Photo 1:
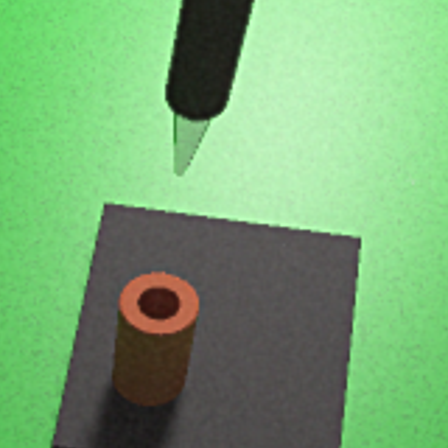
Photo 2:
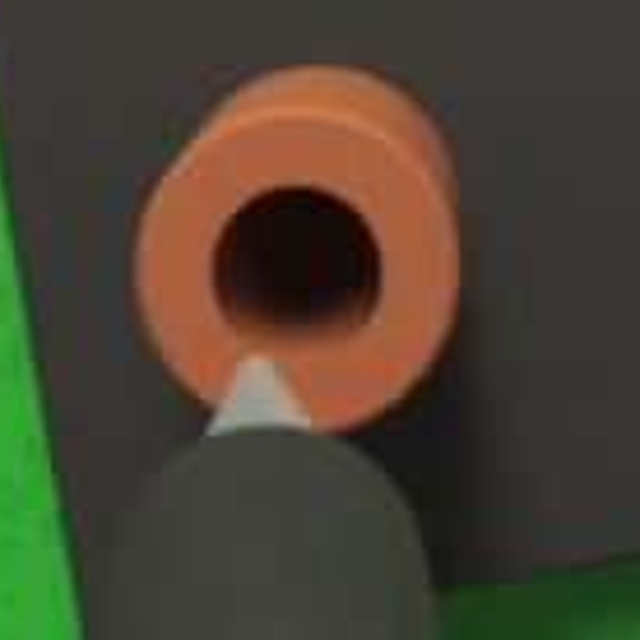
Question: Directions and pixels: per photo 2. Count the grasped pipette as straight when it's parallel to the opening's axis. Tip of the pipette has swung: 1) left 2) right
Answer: 1
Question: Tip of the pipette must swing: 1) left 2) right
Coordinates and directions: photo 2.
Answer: 2
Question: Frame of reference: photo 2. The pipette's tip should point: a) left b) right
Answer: b
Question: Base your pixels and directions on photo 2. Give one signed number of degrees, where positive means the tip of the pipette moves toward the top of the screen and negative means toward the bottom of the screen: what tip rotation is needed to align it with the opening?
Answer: -8.3
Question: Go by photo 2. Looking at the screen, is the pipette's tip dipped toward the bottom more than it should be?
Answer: No
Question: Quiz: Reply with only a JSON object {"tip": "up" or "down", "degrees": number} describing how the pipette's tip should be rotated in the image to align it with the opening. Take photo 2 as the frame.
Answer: {"tip": "down", "degrees": 8.3}
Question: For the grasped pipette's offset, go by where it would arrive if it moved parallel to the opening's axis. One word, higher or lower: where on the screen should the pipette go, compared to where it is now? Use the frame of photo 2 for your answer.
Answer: lower
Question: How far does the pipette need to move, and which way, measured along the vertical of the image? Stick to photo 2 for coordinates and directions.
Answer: 1.1 mm toward the bottom
